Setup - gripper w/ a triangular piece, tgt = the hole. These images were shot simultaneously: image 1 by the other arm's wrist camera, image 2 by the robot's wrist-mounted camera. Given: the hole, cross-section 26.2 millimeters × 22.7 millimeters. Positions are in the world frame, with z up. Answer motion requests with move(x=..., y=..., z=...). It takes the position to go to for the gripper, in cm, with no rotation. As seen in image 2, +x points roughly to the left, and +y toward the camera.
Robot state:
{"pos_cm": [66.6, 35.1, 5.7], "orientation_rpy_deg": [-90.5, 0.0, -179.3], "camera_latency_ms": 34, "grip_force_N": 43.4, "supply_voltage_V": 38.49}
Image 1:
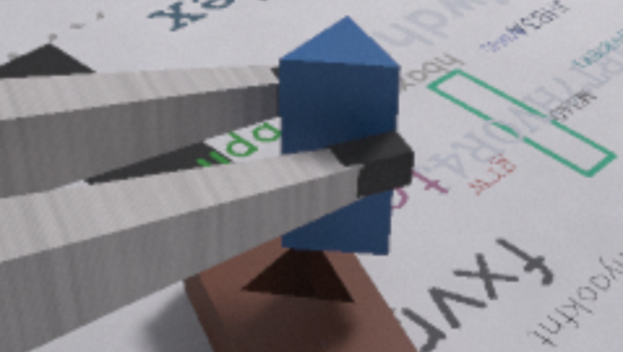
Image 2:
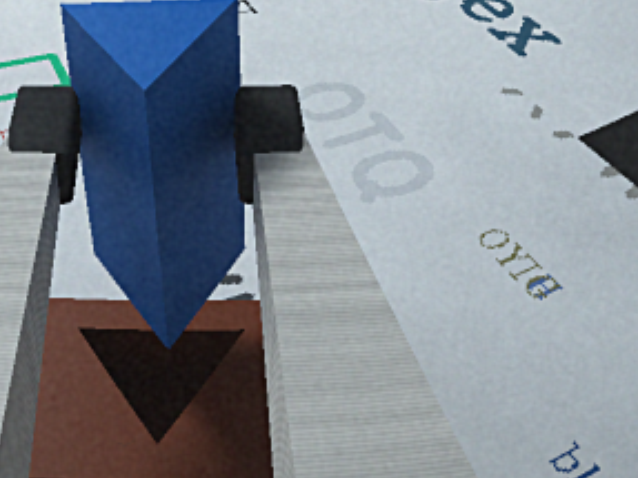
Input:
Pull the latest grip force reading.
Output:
43.4 N
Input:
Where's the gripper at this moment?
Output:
[66.6, 35.1, 5.7]
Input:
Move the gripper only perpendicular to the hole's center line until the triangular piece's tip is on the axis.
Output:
move(x=66.7, y=35.9, z=5.7)
